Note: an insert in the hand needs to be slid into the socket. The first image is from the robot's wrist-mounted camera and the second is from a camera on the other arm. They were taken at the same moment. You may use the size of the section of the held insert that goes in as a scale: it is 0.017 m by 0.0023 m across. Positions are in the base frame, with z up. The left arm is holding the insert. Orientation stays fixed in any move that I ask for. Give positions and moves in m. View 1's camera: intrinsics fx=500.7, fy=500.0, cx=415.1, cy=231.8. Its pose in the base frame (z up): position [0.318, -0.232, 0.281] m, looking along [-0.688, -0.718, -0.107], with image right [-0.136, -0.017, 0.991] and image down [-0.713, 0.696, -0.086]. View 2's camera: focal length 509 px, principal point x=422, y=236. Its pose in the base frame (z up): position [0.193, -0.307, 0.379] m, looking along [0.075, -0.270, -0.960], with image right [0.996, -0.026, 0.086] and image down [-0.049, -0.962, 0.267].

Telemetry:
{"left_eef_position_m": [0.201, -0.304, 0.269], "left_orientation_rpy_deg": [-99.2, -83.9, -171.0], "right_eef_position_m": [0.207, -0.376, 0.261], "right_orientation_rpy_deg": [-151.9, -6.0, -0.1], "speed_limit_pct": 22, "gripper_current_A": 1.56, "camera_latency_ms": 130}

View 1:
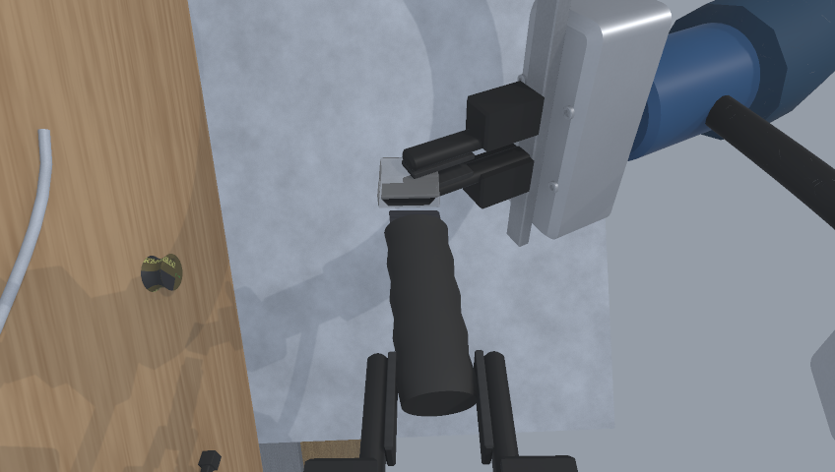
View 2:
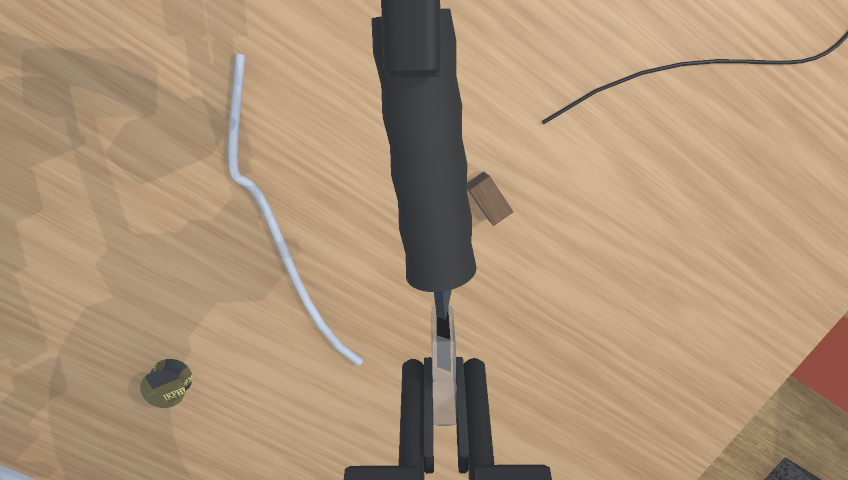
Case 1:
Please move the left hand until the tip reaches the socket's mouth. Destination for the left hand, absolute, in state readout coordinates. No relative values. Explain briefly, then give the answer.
Now at [0.201, -0.304, 0.269]
Move by [0.000, -0.006, -0.002]
x: 0.201 + 0.000 = 0.201
y: -0.304 - 0.006 = -0.310
z: 0.269 - 0.002 = 0.267
So: [0.201, -0.310, 0.267]

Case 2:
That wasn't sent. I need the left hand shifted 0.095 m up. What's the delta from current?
[0.000, 0.000, 0.095]
